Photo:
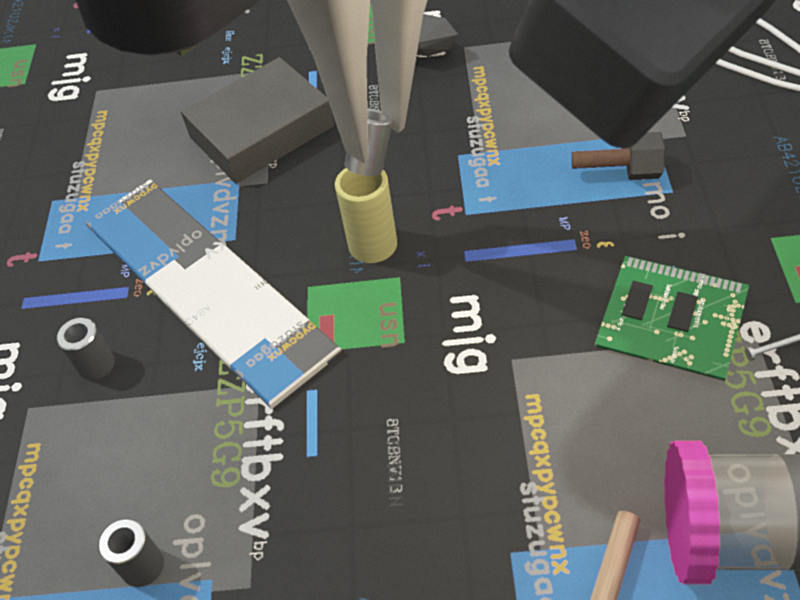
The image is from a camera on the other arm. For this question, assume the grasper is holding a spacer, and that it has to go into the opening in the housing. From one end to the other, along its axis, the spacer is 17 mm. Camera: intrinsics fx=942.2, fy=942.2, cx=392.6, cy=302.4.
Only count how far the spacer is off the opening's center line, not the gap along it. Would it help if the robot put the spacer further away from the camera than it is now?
No
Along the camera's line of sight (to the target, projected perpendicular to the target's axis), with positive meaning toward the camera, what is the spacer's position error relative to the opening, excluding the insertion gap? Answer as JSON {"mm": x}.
{"mm": -3}
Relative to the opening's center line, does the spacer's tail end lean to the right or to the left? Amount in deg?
Right, 19°
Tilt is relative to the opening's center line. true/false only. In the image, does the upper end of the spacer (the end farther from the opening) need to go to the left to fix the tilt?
true
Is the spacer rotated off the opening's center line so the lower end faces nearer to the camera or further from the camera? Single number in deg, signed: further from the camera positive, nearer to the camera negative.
-19
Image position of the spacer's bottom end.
[363, 167]
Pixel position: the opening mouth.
[361, 181]
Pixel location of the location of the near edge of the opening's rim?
[363, 196]
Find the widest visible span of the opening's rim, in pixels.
43 px
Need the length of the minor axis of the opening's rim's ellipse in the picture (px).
31 px
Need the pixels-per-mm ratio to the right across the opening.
3.2
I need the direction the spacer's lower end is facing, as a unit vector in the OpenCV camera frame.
[-0.19, 0.83, 0.52]
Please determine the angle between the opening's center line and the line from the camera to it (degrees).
45°
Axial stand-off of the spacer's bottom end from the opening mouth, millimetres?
3 mm
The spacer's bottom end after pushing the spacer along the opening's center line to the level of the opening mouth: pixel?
[364, 173]
